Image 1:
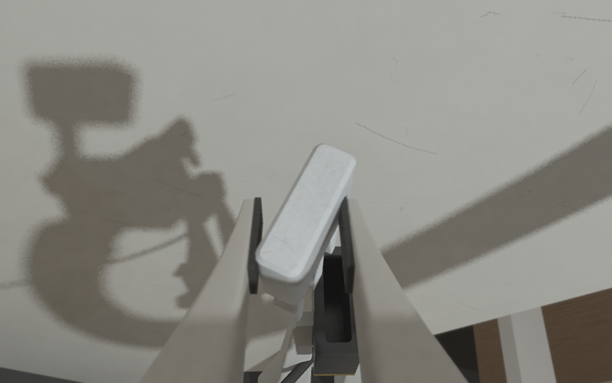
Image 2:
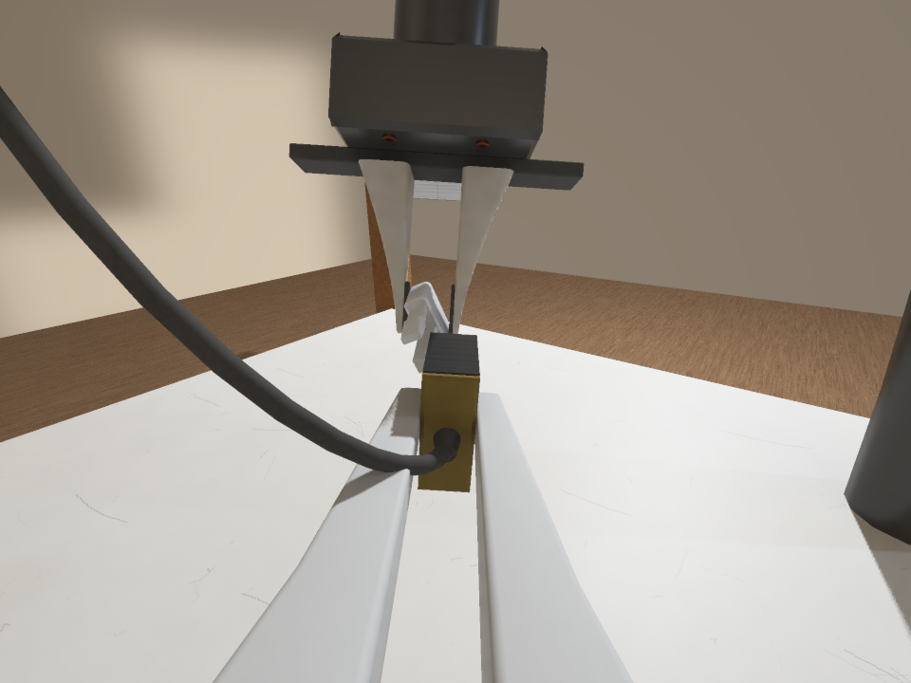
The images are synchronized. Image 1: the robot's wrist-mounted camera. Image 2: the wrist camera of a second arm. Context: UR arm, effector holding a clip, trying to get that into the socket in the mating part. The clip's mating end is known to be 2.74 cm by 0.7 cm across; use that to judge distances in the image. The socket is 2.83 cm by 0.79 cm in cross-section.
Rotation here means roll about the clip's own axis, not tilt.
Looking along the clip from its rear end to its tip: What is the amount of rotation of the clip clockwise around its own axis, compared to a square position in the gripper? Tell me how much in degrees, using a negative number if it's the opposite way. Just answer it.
26
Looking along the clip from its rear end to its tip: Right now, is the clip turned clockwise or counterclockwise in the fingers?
Clockwise
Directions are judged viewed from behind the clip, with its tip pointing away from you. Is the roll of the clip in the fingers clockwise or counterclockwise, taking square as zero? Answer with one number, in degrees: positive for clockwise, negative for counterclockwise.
26
